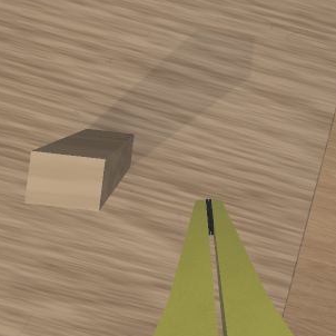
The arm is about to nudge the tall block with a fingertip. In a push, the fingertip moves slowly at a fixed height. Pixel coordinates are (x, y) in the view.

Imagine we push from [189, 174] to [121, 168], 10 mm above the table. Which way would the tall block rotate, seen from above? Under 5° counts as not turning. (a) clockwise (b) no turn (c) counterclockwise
a
